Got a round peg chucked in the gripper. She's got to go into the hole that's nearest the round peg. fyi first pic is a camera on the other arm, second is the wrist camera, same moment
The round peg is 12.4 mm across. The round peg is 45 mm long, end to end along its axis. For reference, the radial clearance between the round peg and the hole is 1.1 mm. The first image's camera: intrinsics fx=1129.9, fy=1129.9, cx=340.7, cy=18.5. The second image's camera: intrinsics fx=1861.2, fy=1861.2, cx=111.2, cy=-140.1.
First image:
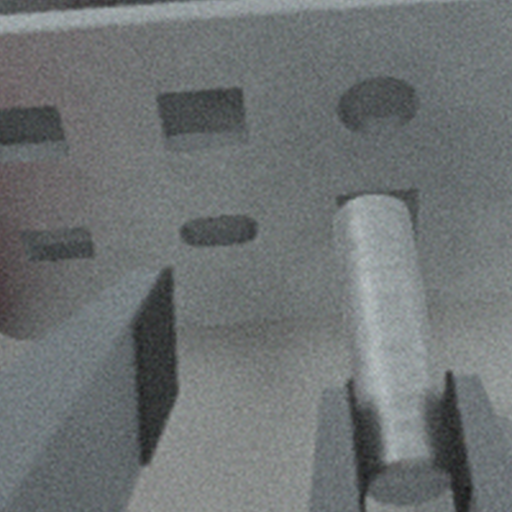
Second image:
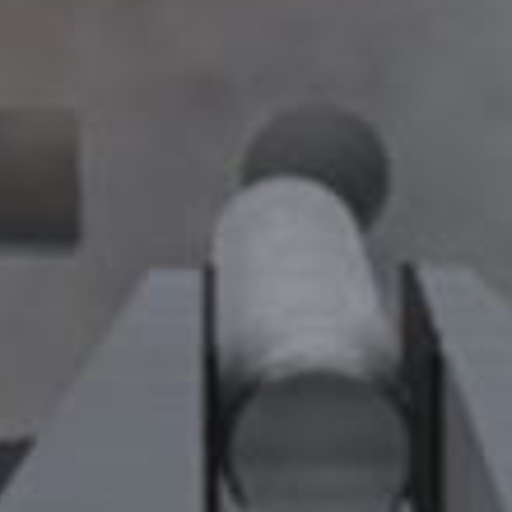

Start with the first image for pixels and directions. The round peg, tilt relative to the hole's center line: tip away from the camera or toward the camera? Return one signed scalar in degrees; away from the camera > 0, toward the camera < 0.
0

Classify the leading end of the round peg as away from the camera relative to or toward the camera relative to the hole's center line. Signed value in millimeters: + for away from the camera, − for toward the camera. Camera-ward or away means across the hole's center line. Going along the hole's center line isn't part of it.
-1

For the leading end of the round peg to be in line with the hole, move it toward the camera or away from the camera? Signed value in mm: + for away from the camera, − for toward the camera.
1

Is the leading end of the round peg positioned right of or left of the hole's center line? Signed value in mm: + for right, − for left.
-4

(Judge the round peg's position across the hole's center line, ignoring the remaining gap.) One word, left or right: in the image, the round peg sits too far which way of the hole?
left
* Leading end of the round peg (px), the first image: (371, 216)
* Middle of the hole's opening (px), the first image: (378, 106)
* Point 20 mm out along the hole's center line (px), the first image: (392, 193)
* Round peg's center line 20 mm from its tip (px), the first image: (386, 323)
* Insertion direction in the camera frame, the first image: [-0.09, -0.65, 0.75]
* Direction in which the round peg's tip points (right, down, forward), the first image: [-0.09, -0.66, 0.75]
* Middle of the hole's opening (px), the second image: (316, 177)
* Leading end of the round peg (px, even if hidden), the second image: (286, 246)
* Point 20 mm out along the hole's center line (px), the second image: (330, 233)
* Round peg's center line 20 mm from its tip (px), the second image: (298, 323)
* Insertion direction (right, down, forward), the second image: [0.05, -0.08, 1.00]
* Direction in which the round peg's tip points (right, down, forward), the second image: [0.05, -0.08, 1.00]
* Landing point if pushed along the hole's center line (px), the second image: (275, 176)
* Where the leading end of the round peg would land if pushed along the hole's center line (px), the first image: (355, 107)

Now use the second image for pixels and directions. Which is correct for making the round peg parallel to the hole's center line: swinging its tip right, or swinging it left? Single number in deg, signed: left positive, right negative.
0

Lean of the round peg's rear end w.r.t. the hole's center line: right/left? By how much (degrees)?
0 deg

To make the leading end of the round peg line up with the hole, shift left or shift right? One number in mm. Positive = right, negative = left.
4

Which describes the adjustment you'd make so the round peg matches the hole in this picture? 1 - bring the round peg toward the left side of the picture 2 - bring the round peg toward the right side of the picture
2
